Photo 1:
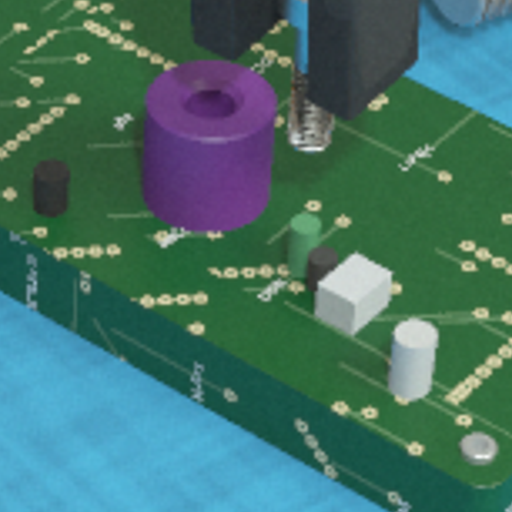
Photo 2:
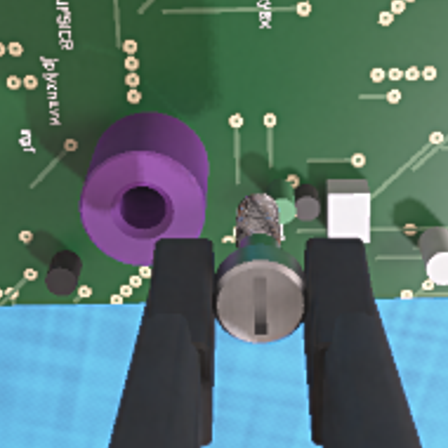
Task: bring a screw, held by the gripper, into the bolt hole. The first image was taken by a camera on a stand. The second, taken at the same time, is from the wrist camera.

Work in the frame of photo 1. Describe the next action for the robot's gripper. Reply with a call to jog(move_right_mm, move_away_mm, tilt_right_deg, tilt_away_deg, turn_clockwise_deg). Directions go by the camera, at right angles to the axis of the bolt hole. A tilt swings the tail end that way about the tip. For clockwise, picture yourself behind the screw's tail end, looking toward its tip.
jog(-13.4, 9.1, 0, 0, 0)
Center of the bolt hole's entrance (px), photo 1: [211, 98]
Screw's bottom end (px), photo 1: [308, 139]
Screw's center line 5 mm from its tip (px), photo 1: [311, 109]
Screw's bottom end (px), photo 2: [257, 211]
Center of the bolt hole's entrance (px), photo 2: [142, 211]
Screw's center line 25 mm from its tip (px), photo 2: [260, 298]
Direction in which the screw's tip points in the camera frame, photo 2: [0.00, -0.45, 0.89]
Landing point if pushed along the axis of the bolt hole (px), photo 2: [257, 207]
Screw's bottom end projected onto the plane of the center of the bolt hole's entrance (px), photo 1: [308, 146]
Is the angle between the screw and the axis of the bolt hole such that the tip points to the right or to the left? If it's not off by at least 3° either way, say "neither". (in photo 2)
neither
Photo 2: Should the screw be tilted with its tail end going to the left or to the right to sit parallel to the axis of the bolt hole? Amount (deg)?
0.0°
